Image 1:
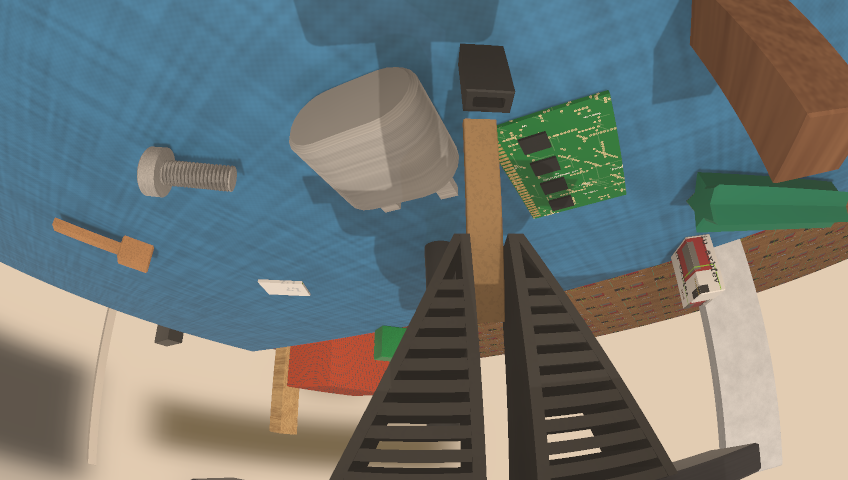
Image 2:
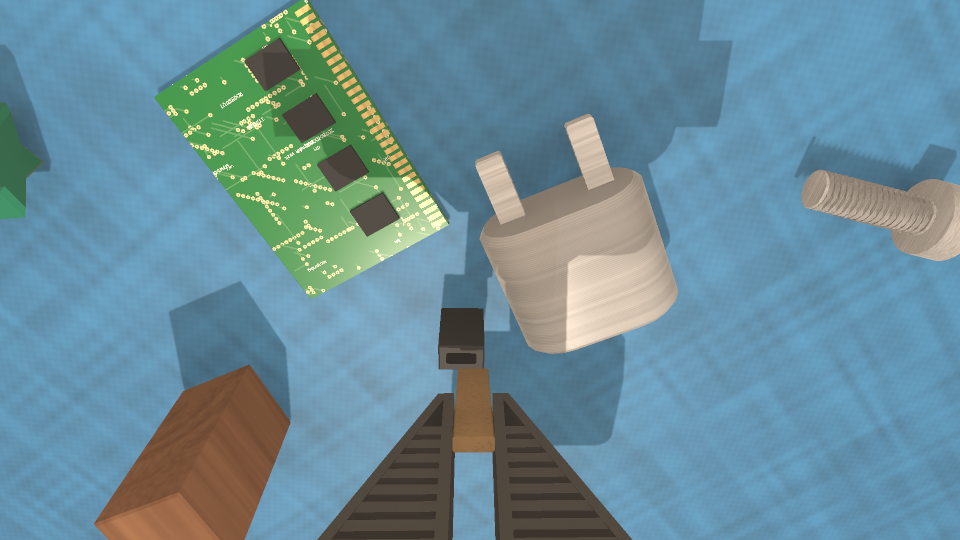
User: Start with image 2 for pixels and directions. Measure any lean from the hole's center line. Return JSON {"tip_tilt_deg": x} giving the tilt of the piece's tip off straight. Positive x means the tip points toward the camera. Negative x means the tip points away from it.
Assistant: {"tip_tilt_deg": -19}
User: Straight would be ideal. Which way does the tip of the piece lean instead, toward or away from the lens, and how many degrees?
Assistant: Away from the lens, 19°
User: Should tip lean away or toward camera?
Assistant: toward
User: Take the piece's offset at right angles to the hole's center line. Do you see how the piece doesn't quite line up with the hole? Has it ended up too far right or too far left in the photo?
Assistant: It's ended up too far right.
